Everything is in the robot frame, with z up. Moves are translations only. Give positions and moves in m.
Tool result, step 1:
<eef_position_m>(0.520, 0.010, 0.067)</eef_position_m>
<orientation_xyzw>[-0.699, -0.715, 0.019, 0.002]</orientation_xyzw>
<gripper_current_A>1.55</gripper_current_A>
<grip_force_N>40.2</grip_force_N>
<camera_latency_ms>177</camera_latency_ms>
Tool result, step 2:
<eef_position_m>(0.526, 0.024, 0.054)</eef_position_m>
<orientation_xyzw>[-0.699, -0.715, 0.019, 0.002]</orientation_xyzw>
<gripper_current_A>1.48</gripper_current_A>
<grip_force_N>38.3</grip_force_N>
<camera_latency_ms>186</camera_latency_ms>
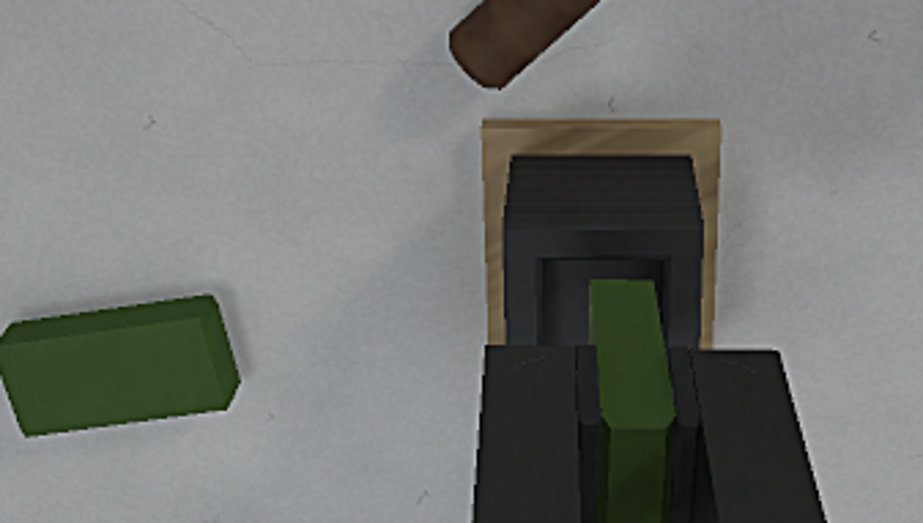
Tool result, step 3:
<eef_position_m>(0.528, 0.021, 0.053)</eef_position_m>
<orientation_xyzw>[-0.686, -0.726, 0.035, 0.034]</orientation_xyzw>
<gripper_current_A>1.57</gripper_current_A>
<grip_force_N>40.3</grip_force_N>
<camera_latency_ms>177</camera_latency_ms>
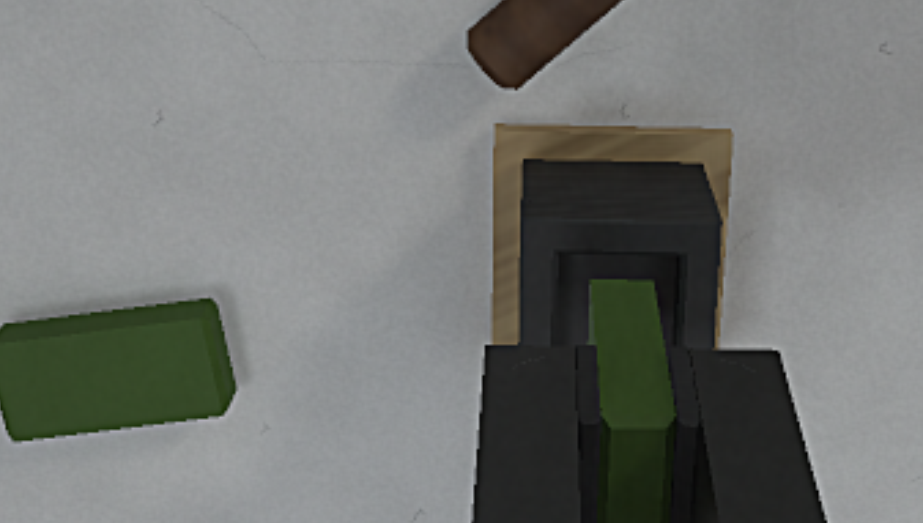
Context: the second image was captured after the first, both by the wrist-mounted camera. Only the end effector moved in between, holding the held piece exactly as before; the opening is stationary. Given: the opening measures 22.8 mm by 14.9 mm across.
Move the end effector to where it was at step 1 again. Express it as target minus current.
(-0.008, -0.011, 0.014)
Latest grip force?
40.3 N
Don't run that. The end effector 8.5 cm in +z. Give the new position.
(0.528, 0.021, 0.138)
